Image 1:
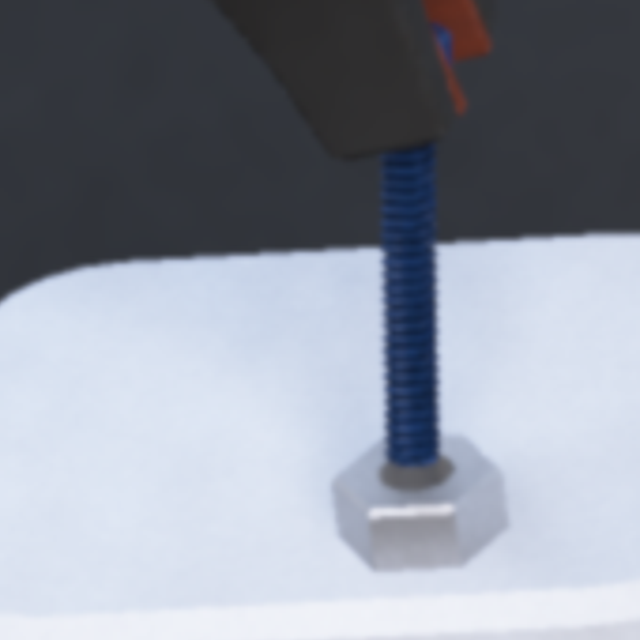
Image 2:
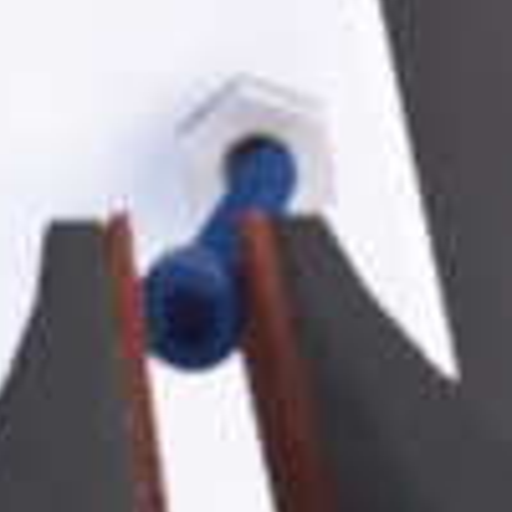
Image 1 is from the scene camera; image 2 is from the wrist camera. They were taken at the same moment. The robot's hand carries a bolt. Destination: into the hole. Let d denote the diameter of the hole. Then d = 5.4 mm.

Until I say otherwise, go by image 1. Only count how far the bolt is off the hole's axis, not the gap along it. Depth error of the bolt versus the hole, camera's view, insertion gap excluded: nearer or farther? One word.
nearer
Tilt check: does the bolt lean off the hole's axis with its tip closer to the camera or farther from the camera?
closer
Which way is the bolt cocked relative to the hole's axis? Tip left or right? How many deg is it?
5° left
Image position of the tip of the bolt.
(412, 458)
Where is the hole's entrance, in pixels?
(416, 471)
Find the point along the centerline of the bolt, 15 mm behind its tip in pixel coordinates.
(409, 253)
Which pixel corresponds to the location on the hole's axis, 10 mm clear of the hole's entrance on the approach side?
(401, 346)
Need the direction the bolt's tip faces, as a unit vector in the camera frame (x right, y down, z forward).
[0.00, 0.93, 0.36]
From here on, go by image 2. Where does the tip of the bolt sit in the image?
(271, 176)
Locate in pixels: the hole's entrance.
(258, 171)
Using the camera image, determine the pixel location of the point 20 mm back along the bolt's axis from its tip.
(221, 258)
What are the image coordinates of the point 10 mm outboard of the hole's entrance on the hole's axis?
(262, 216)
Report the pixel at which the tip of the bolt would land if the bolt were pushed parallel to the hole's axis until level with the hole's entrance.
(270, 169)
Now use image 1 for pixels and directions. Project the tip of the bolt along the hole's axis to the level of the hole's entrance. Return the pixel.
(415, 477)
